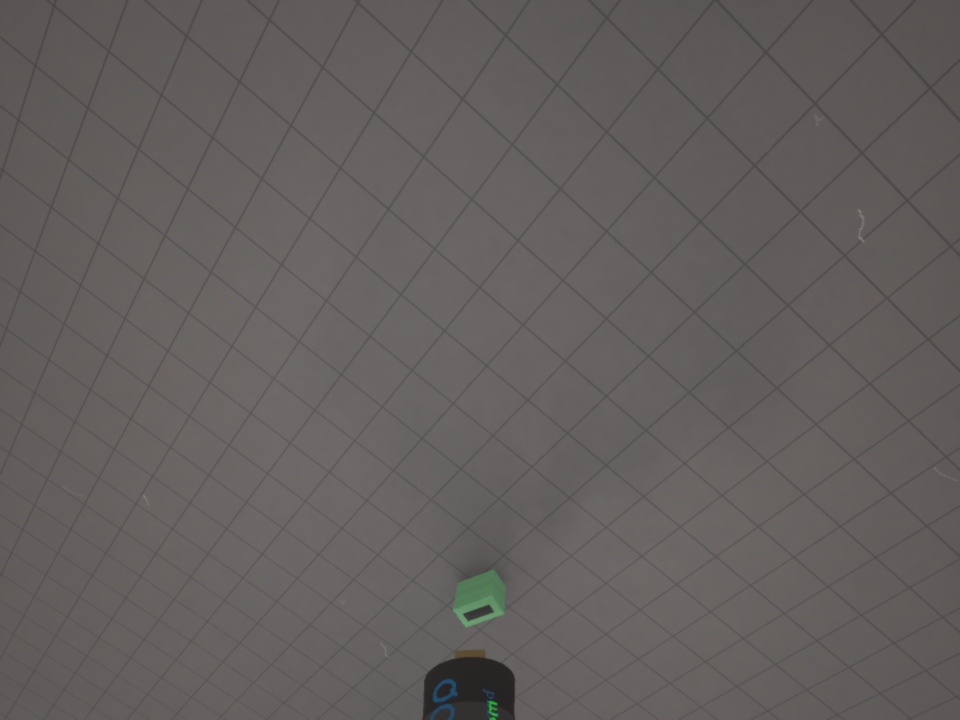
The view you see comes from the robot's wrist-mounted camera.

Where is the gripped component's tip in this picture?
(470, 653)

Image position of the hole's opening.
(478, 613)

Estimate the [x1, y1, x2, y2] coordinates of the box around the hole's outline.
[462, 604, 494, 621]

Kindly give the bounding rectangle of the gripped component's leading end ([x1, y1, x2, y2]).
[455, 649, 484, 656]

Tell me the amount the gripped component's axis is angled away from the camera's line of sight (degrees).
49 deg

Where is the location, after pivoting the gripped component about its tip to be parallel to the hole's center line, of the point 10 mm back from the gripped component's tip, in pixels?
(465, 695)

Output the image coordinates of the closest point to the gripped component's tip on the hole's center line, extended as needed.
(474, 649)

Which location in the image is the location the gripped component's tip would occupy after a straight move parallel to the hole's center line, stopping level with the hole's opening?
(474, 616)

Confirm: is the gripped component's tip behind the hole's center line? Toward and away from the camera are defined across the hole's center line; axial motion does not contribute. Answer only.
Yes

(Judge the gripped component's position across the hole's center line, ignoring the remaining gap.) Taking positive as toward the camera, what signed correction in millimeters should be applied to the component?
+1.7 mm

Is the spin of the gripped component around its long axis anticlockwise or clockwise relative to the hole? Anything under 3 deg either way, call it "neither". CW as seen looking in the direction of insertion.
Clockwise

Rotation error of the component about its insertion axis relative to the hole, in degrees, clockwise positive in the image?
+26

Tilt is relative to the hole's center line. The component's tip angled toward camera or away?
away

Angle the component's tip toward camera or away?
toward
